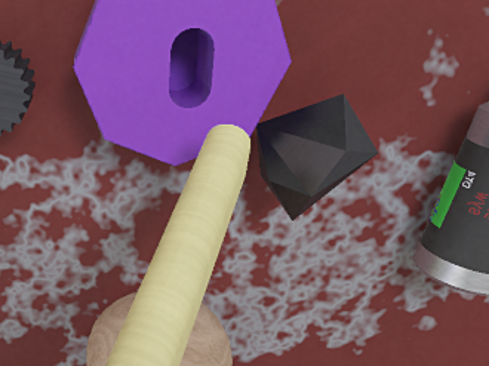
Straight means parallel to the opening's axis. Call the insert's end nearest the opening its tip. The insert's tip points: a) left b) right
b
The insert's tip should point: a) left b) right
a
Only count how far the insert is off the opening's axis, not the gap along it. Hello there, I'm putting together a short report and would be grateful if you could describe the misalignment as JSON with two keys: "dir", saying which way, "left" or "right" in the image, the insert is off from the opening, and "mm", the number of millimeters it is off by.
{"dir": "right", "mm": 9.8}
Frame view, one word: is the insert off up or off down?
down
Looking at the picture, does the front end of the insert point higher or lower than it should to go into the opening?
higher
